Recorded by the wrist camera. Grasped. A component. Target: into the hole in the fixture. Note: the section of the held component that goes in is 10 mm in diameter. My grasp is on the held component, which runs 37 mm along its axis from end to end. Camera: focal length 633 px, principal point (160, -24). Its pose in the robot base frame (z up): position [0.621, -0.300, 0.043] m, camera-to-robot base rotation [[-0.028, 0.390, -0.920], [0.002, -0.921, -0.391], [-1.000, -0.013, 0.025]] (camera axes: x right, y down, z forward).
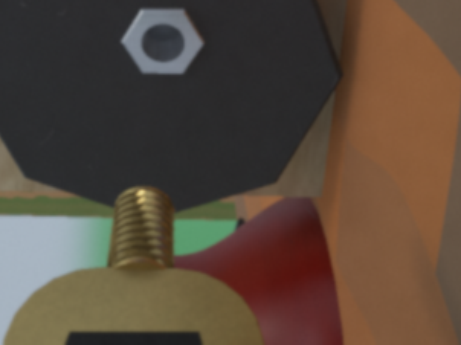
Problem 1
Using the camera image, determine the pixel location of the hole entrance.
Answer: (162, 43)
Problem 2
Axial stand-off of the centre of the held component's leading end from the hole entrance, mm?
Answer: 49 mm
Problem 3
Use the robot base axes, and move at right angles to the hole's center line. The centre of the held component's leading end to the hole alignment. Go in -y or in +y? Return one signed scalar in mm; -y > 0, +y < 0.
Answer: -4
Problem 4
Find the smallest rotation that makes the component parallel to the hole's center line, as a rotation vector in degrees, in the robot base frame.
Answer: [0, 0, 0]
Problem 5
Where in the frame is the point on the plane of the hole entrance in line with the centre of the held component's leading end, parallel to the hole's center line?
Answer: (155, 56)
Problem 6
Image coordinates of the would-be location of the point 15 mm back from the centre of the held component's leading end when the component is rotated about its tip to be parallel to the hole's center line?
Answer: (138, 286)
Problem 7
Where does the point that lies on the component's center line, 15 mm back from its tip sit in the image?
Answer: (138, 286)
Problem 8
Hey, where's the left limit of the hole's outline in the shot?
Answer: (140, 41)
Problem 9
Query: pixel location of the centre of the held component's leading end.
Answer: (144, 208)
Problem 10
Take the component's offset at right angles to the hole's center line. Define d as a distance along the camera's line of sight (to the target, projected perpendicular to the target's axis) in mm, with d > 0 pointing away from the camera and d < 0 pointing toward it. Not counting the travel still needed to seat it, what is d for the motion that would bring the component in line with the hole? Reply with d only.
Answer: -4
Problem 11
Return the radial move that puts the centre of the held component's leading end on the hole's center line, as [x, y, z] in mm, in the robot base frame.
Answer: [0.0, 3.5, -1.8]
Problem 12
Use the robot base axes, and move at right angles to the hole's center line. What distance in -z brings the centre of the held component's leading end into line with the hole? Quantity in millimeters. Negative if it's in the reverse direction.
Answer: 2
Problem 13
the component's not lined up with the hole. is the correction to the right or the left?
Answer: to the right
